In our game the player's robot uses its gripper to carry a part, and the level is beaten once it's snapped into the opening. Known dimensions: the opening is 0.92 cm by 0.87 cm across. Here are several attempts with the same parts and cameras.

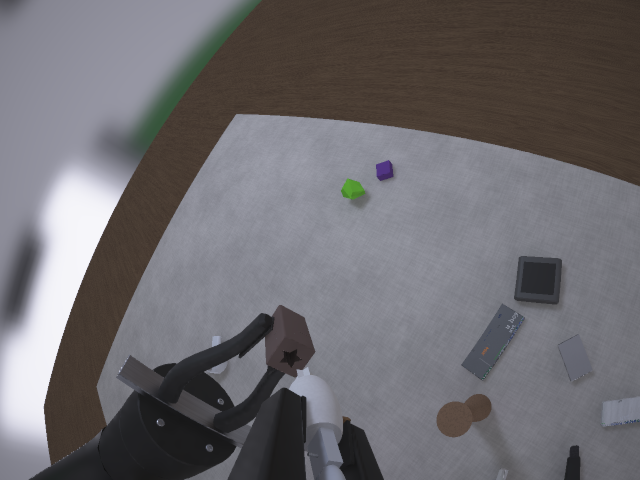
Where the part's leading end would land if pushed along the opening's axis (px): [301, 362]

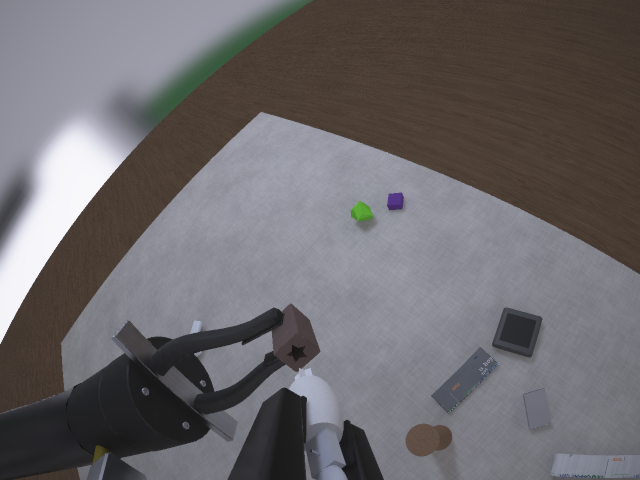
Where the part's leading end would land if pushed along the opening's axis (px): [298, 350]
